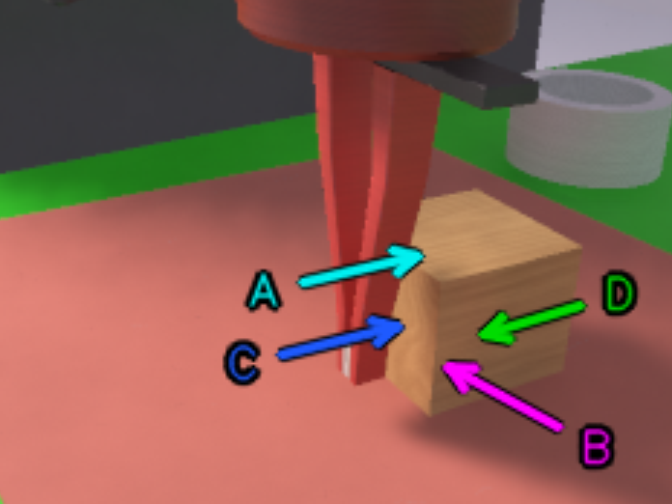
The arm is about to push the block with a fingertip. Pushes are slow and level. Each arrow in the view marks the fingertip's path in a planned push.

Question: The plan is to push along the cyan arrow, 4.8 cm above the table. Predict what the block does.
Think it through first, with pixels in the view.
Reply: The push goes from (303, 282) to (417, 256).
In the view, it goes mostly right.
The center of mass is at (455, 293). Projected to the push's height, it's at (459, 245).
The push's line passes through the center of mass.
Pushing right, through the center of mass, slides it with almost no turn.
Answer: It slides along with almost no turn.
